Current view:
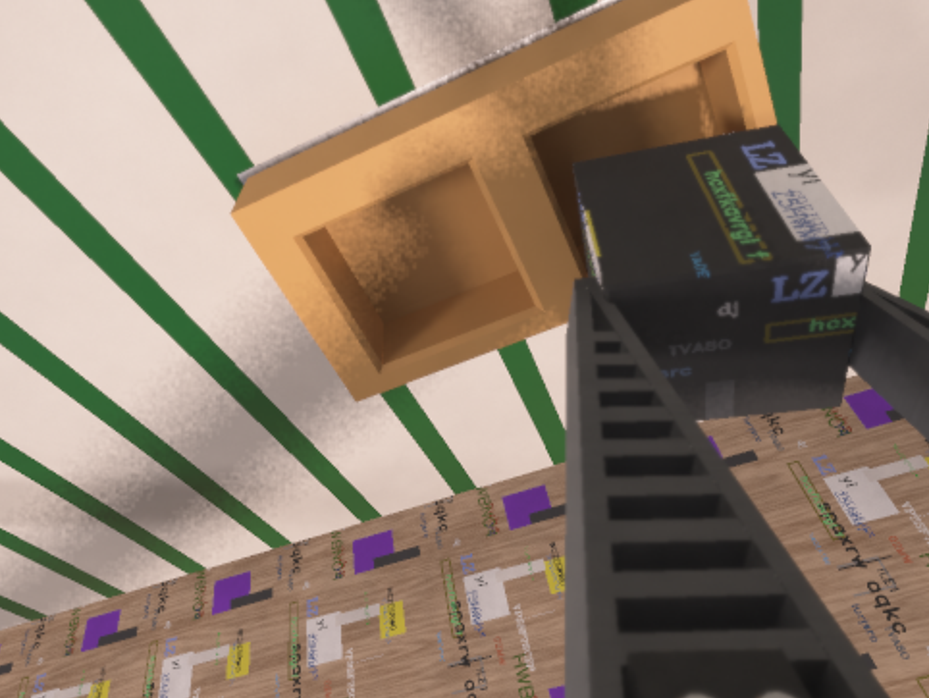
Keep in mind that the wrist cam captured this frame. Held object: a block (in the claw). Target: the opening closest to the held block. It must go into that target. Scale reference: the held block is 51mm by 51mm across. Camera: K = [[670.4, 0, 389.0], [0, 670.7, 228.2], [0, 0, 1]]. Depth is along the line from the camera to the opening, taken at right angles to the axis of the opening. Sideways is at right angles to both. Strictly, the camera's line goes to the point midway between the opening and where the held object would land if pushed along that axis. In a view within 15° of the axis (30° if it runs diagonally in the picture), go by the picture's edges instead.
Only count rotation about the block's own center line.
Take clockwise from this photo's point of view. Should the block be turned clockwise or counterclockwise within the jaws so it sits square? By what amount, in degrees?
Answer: 17° clockwise

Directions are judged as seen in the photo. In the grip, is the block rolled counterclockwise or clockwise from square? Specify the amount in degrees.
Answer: 17° counterclockwise
